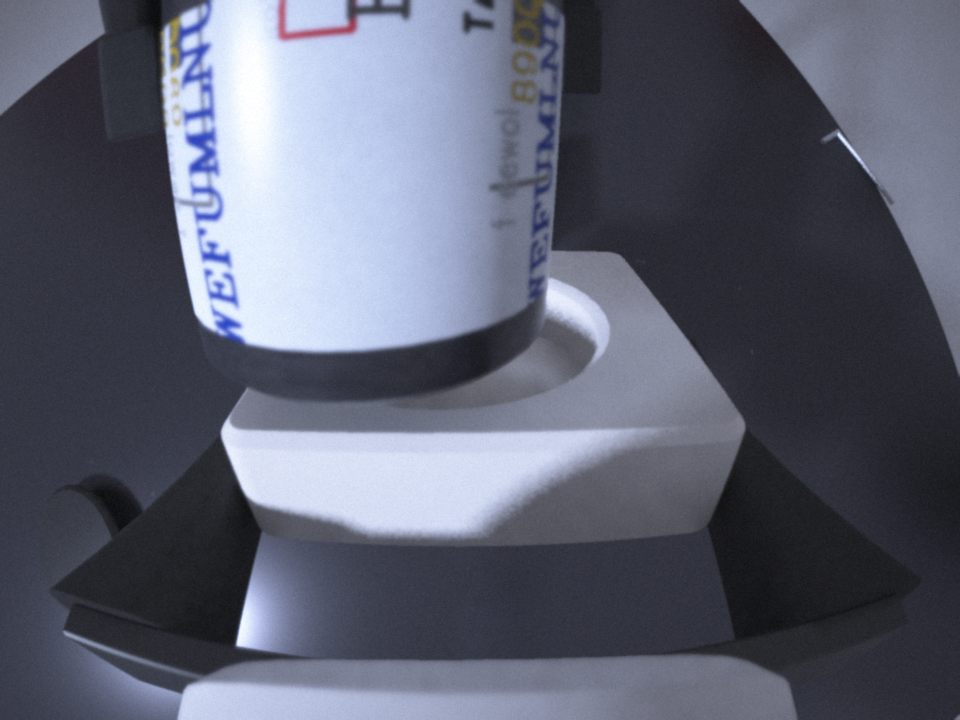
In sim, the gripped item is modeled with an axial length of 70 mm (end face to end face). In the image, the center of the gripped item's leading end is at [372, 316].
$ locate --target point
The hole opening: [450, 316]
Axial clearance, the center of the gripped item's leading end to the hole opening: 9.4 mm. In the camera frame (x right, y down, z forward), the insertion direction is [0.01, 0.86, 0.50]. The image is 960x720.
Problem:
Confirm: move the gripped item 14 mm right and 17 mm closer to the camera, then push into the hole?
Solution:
No. That move goes the wrong way. Swing the gripped item's rear end 2° left, pivoting on its leading end. Shift the gripped item 14 mm right and 17 mm farther from the camera. Then guide it straight in.
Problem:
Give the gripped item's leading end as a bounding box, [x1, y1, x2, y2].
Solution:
[218, 266, 530, 406]
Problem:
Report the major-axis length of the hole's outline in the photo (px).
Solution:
296 px
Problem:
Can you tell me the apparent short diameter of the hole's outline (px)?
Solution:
133 px
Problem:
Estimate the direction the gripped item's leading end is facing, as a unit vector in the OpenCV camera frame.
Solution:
[-0.02, 0.87, 0.49]
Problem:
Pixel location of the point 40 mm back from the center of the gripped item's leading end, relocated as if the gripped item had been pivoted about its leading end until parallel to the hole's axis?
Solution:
[351, 67]
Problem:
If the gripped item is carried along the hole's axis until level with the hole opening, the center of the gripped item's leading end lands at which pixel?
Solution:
[378, 364]
